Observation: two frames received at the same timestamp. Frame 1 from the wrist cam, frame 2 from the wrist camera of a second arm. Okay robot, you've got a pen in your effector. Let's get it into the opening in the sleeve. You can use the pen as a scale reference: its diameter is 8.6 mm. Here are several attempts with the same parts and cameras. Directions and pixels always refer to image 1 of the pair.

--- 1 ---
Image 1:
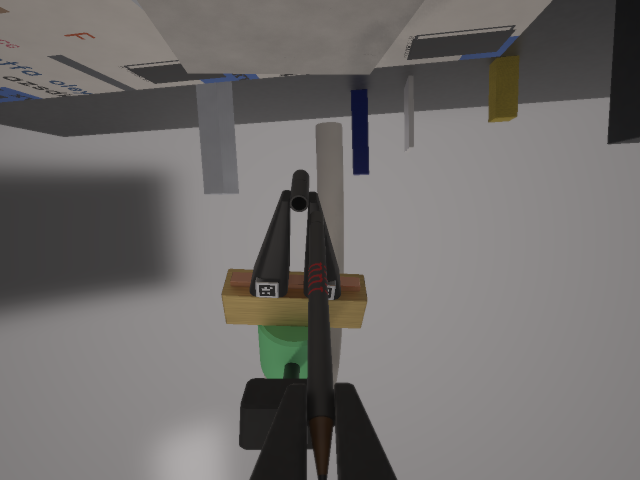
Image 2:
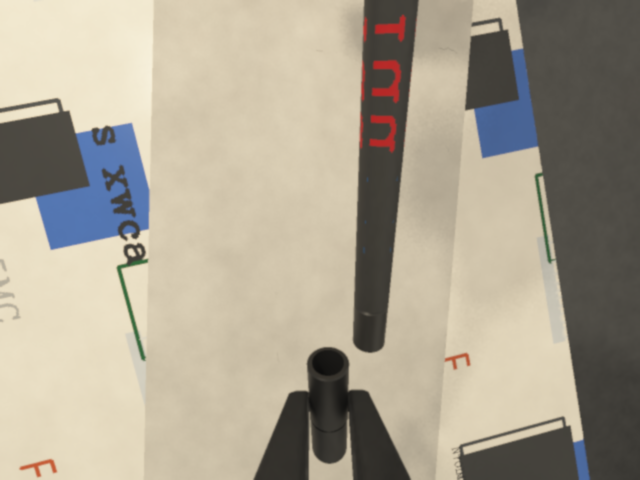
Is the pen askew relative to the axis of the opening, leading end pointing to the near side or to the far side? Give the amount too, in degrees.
0°

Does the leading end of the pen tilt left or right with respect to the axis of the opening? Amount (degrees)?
0°
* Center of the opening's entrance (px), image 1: (299, 203)

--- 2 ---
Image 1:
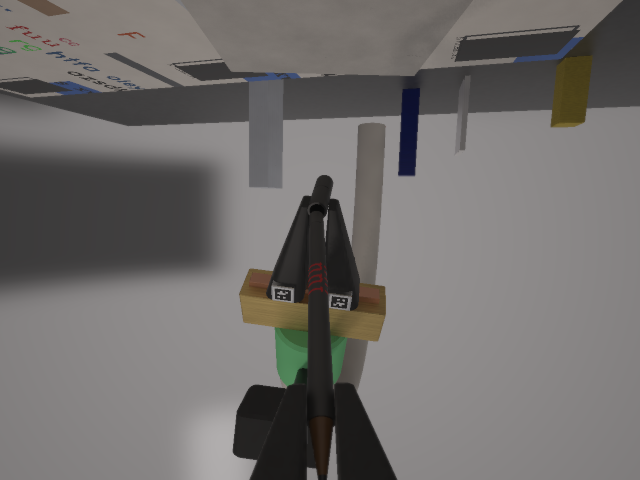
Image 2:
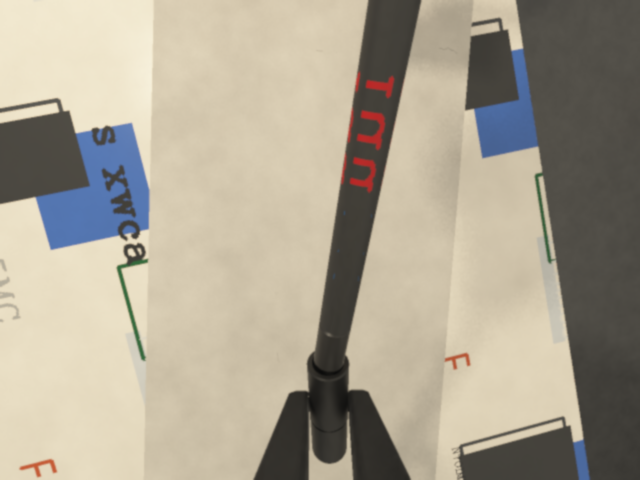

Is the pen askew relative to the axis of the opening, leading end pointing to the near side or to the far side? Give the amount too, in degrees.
2° to the far side

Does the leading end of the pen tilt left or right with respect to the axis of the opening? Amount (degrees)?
8° left
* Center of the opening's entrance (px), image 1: (317, 211)

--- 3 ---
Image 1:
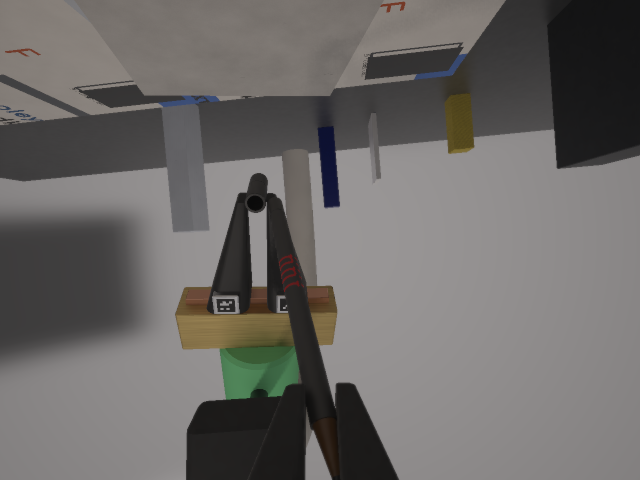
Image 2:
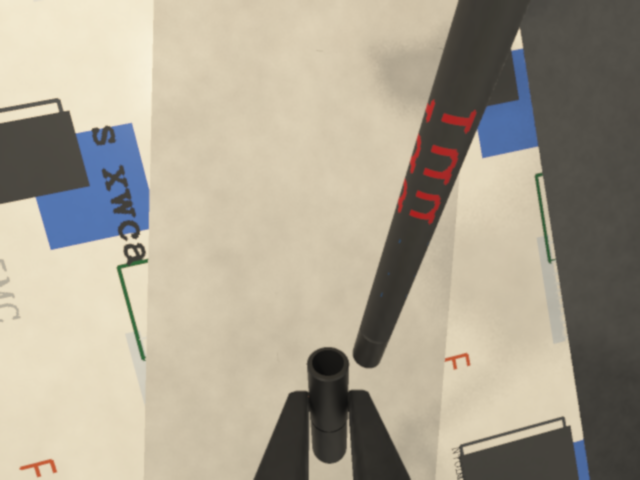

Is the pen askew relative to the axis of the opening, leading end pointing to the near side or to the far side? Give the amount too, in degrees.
10° to the near side

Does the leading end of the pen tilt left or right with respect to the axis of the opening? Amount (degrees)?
8° left
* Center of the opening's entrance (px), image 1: (255, 203)

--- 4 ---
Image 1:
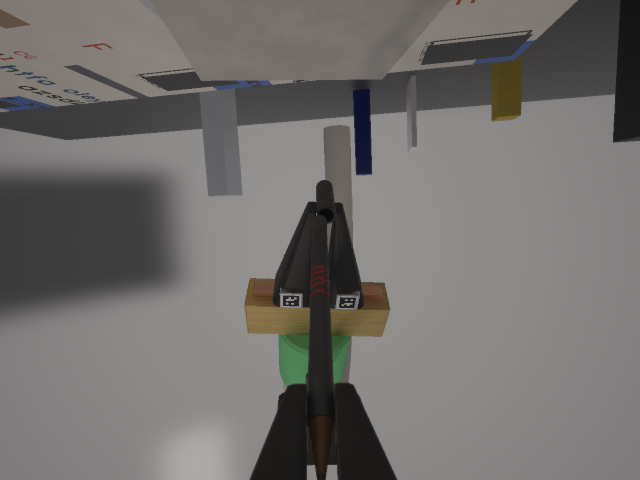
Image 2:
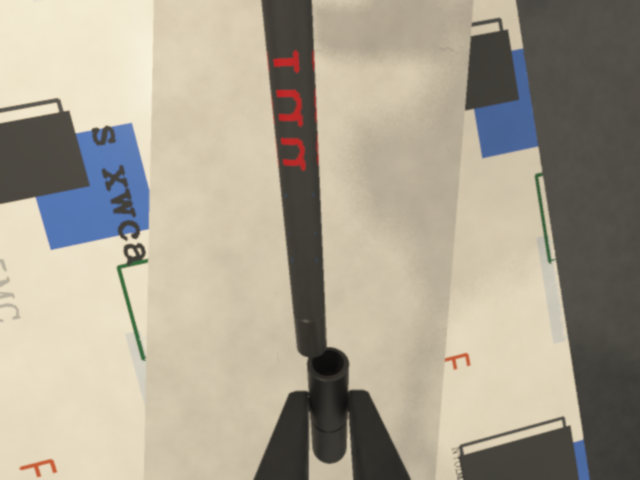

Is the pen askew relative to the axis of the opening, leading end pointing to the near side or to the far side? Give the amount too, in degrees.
1° to the far side

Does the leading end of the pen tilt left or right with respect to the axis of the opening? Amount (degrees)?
1° right
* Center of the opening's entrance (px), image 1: (326, 215)

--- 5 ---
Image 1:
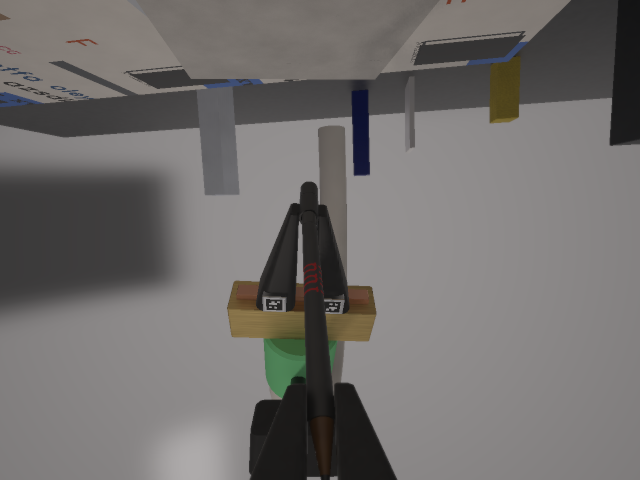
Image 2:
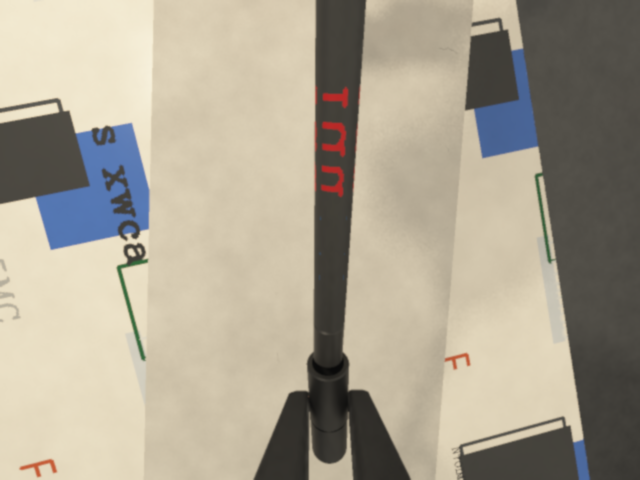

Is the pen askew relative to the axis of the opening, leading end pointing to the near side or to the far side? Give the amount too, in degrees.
0°

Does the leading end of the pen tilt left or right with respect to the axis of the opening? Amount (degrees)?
2° left
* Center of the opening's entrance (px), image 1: (308, 218)
